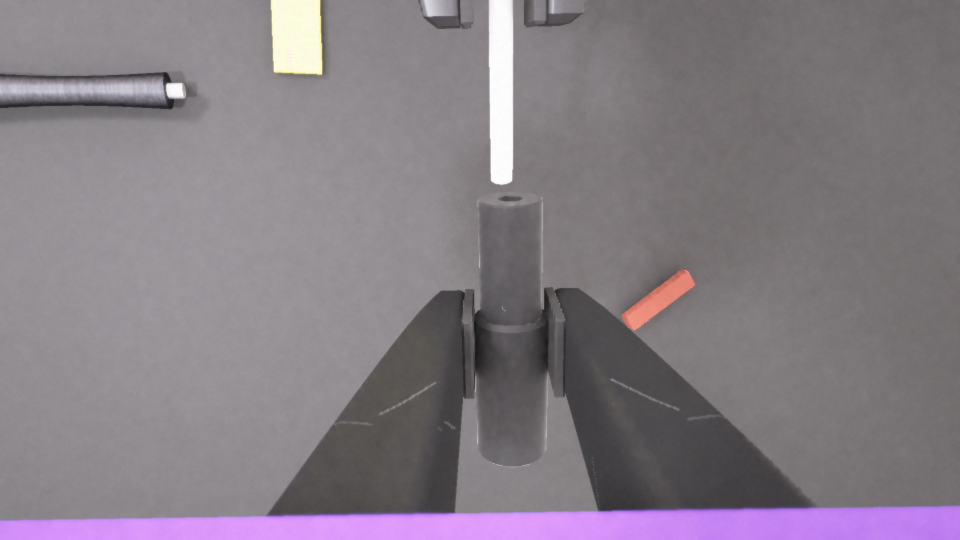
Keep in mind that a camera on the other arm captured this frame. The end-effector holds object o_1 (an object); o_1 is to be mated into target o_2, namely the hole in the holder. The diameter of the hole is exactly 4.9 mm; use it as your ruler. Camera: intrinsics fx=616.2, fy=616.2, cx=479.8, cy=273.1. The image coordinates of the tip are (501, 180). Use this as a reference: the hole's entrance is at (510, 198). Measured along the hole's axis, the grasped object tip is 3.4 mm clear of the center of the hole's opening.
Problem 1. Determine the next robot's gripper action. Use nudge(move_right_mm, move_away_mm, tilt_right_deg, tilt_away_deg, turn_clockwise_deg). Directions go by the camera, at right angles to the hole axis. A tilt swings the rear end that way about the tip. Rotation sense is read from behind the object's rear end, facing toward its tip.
nudge(1.7, -1.3, 0, 11, 0)
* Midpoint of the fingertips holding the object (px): (500, 26)
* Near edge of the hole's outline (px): (510, 201)
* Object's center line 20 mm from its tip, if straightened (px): (500, 78)
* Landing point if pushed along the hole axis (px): (501, 197)
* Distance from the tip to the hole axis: 2 mm
